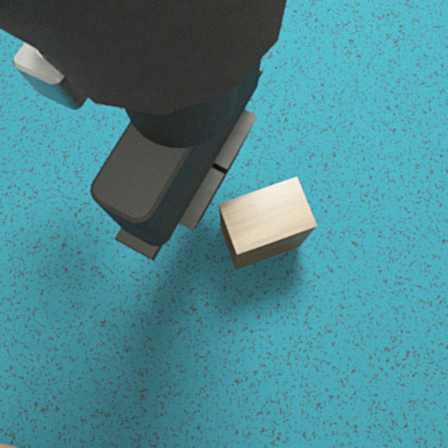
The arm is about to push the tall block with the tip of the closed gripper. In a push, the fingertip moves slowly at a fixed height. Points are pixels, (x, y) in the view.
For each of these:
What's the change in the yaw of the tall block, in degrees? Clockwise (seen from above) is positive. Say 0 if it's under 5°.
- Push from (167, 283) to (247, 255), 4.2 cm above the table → -27
